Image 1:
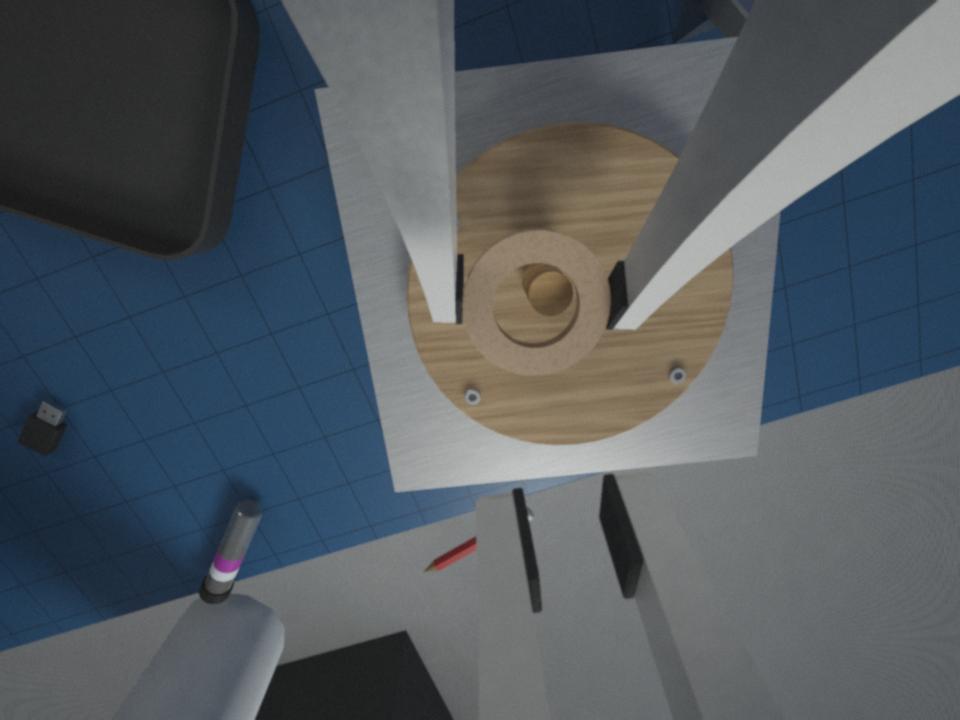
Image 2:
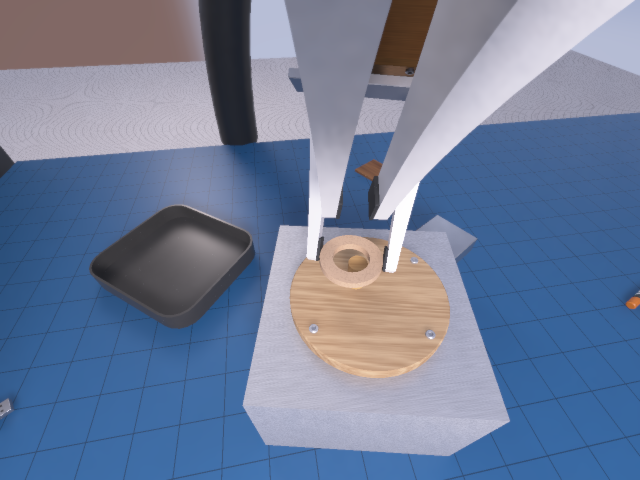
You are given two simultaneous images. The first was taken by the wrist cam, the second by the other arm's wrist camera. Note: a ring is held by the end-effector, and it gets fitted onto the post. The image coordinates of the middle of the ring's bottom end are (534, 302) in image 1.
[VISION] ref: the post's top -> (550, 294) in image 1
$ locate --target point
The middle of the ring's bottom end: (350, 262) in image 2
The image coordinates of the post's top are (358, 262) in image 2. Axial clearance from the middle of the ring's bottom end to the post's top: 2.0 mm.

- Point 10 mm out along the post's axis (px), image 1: (556, 301)
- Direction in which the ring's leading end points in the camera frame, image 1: [-0.01, -0.33, 0.94]
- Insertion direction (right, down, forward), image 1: [-0.01, -0.33, 0.94]
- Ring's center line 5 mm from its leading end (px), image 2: (351, 257)
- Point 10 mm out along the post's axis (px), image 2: (359, 253)
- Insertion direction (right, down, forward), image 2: [-0.01, 0.69, 0.72]
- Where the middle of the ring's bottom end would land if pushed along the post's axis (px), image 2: (350, 264)
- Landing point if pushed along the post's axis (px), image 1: (533, 301)
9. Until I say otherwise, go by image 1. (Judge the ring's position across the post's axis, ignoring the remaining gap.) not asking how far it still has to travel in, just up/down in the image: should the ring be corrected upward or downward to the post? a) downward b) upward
b
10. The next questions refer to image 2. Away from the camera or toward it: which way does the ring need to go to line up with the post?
away
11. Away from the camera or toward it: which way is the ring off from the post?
toward
